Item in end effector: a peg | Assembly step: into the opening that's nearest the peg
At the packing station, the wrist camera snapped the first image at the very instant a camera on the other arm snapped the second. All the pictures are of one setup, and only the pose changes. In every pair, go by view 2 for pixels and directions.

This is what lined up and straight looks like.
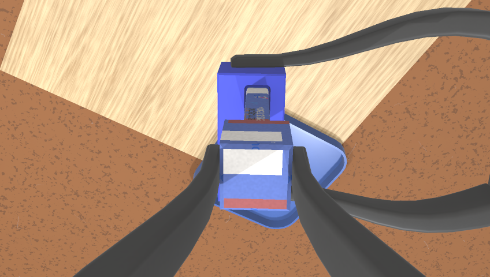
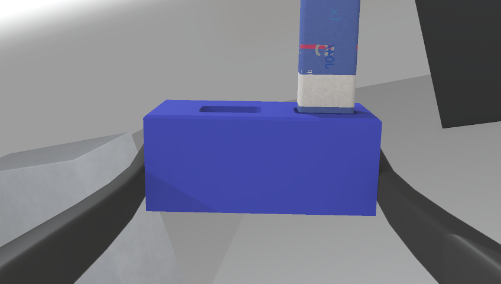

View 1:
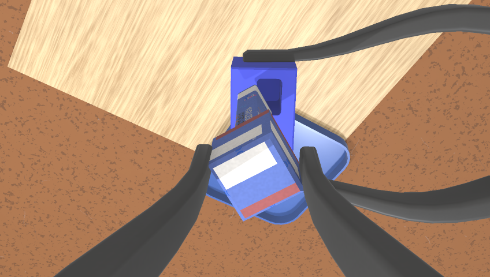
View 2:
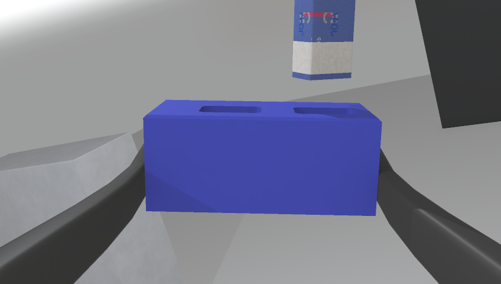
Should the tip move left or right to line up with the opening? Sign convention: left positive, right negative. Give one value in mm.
-1.1
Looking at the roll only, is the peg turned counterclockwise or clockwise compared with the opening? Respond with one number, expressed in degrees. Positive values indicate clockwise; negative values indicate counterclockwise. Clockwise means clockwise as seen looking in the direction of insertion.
-30
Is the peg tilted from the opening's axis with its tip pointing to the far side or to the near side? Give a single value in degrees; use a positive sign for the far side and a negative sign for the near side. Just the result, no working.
1
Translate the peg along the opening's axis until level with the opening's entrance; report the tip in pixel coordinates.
(320, 107)
